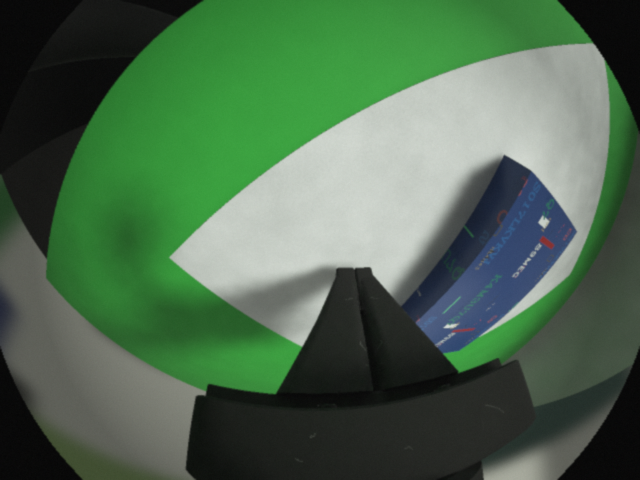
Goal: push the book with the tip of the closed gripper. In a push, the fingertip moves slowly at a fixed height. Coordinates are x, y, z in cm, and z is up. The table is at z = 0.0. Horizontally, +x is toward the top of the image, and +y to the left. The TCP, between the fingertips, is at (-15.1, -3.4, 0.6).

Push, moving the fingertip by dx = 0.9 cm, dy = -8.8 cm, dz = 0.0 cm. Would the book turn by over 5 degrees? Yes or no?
Yes
